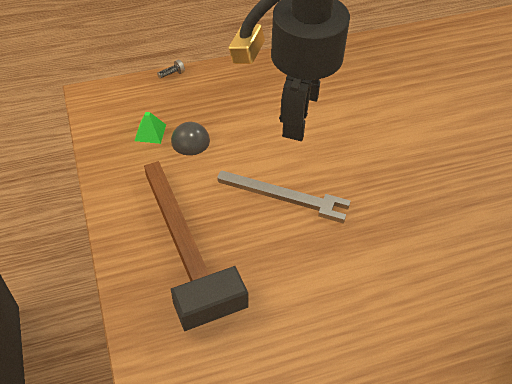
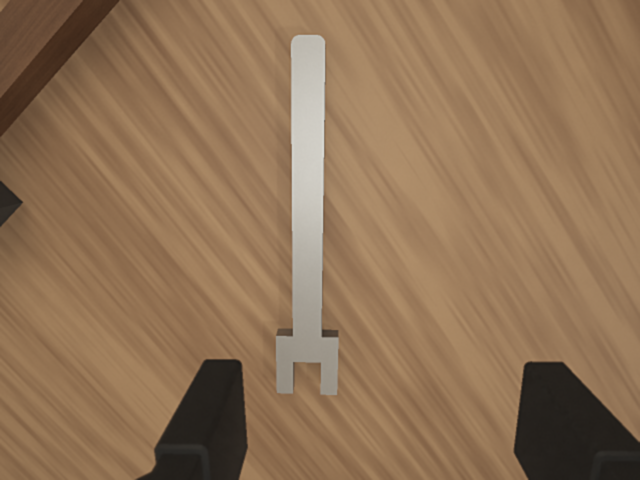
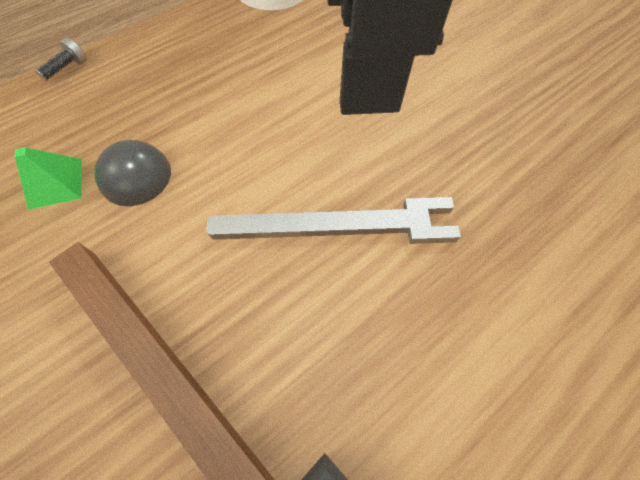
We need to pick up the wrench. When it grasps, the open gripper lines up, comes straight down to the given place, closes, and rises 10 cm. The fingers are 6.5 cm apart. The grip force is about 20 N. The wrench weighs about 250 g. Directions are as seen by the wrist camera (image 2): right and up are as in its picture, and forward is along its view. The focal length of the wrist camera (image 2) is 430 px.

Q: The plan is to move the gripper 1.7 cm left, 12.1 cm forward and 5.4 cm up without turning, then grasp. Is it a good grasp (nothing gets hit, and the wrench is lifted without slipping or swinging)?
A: Yes.

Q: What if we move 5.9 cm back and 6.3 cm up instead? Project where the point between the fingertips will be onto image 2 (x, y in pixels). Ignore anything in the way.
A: (459, 18)

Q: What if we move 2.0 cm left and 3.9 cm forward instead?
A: (302, 361)

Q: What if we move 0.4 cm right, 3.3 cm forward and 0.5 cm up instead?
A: (378, 351)

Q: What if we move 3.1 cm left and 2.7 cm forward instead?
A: (263, 372)
